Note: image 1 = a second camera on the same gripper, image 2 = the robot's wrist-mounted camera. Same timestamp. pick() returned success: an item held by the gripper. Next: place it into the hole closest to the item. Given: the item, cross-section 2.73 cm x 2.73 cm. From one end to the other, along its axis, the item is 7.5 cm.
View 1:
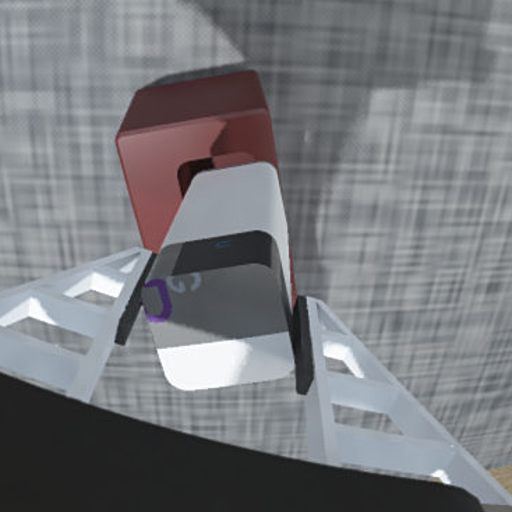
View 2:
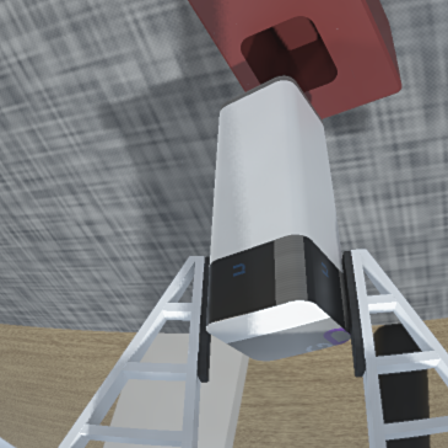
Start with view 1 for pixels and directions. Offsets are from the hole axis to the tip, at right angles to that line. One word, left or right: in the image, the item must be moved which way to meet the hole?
left
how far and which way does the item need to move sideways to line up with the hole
6.2 mm left
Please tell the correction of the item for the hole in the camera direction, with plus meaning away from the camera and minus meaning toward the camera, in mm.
+6.7 mm
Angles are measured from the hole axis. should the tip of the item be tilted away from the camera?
no
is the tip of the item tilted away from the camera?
yes
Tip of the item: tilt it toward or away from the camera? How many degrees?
Toward, 9°
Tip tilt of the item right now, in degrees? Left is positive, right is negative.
-6°
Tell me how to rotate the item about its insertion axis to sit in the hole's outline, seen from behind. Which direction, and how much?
Clockwise, 2 degrees
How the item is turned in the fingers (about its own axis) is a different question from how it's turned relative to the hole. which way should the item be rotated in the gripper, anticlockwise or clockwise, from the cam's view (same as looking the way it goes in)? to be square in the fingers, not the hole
clockwise
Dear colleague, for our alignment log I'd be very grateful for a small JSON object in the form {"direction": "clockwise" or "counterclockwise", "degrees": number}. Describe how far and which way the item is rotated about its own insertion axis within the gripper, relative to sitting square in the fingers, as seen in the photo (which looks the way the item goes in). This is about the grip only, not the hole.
{"direction": "counterclockwise", "degrees": 28}
